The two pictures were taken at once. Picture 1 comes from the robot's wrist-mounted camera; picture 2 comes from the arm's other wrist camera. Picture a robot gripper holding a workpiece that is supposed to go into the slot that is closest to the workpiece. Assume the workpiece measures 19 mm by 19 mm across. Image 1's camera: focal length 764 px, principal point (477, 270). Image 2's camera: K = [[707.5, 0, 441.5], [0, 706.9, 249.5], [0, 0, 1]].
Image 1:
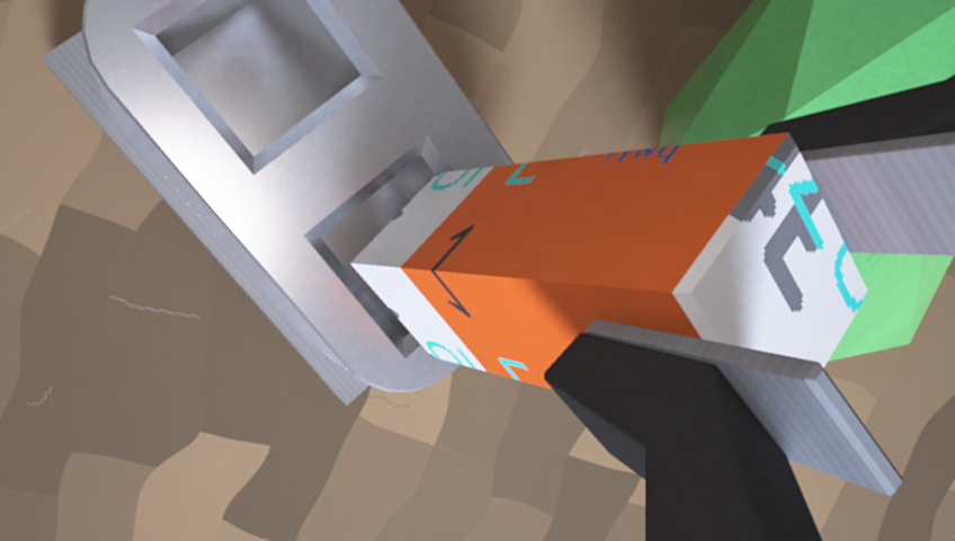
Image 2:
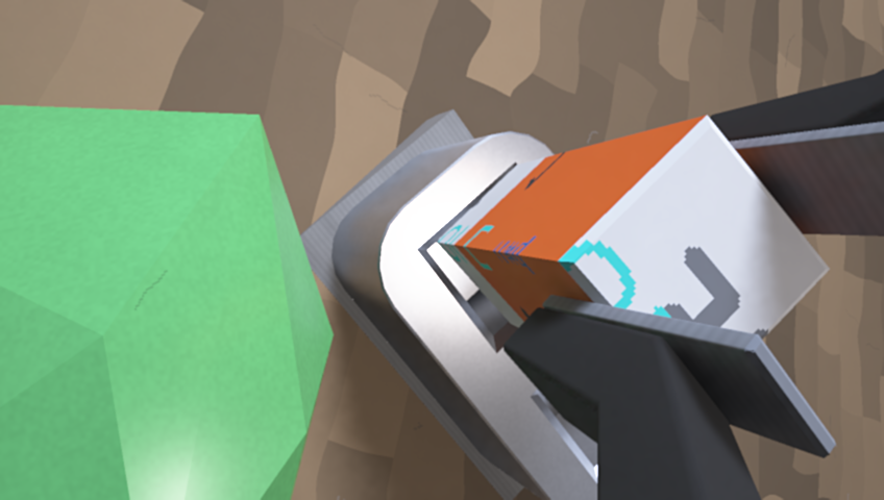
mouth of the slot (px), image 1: (416, 247)
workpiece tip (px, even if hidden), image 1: (432, 264)
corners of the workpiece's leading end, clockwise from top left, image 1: (434, 180), (499, 266), (429, 348), (355, 263)
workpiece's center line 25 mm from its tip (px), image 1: (538, 273)
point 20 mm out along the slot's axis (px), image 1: (464, 249)
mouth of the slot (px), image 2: (506, 257)
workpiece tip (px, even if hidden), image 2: (512, 244)
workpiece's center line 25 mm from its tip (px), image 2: (566, 250)
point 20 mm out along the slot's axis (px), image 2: (568, 264)
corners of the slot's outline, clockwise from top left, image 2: (431, 250), (514, 177), (574, 264), (498, 337)
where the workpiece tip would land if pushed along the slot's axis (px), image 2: (501, 243)
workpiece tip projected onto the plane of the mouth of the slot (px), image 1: (422, 263)
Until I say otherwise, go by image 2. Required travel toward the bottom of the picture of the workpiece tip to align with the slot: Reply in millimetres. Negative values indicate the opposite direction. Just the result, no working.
+2.4
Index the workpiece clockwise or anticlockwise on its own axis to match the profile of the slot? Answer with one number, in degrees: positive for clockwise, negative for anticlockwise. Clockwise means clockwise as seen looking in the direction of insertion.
+4
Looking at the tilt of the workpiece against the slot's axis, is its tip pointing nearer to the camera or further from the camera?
further
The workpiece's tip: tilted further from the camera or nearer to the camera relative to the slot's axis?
further
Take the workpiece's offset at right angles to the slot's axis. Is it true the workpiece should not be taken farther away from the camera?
No
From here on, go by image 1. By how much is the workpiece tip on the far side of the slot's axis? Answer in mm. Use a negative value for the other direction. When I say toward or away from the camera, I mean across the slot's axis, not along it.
+1.3
